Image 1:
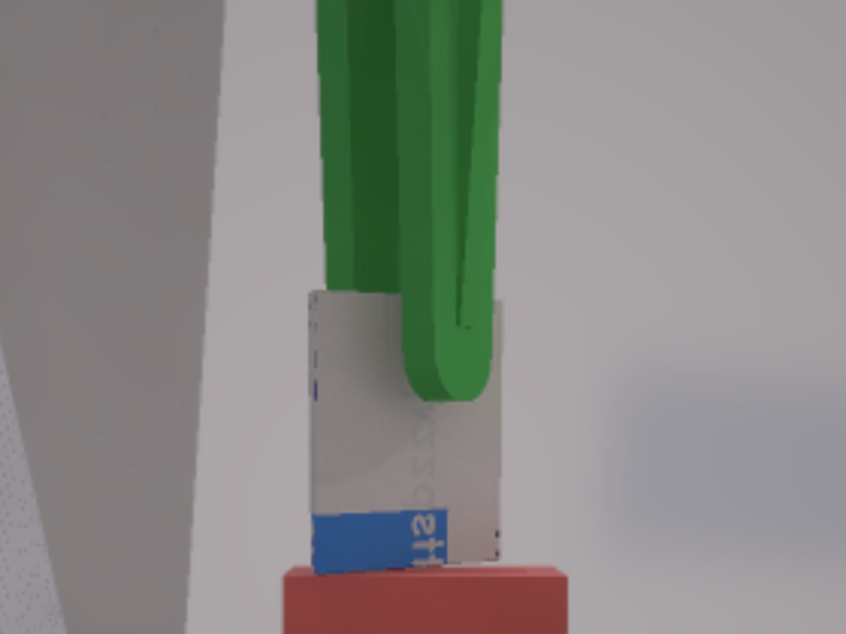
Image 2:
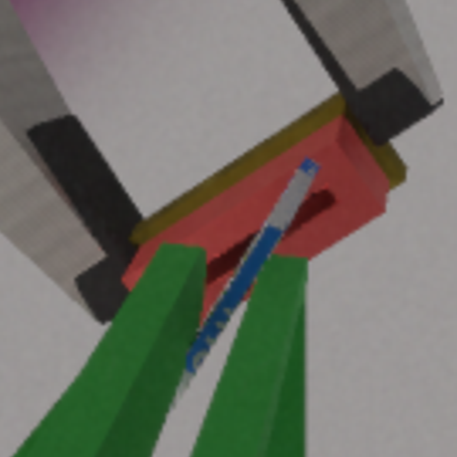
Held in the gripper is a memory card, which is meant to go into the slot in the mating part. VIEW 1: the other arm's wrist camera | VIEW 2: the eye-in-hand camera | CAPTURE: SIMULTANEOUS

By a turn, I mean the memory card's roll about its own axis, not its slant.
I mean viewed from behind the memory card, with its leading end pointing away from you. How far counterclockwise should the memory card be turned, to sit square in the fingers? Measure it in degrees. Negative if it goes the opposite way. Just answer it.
26

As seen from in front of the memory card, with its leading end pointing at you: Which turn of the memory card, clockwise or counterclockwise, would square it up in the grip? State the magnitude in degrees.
Clockwise, 26°

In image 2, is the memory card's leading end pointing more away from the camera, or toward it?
Away

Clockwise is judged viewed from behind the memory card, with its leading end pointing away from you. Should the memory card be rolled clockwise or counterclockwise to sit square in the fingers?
Counterclockwise
